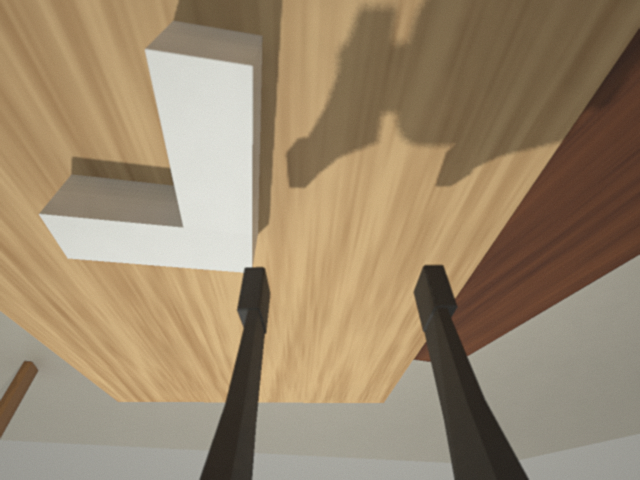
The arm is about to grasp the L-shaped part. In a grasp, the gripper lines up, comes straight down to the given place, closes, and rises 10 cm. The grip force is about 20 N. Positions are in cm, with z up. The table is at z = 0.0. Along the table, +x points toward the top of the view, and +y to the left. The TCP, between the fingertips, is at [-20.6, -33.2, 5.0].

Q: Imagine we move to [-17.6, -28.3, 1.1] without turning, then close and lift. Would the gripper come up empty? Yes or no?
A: No

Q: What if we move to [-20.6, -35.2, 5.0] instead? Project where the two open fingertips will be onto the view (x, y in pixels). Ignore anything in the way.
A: [318, 280] and [467, 278]

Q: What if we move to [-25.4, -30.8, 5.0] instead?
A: [233, 335] and [351, 333]

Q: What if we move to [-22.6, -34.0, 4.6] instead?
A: [290, 299] and [423, 297]
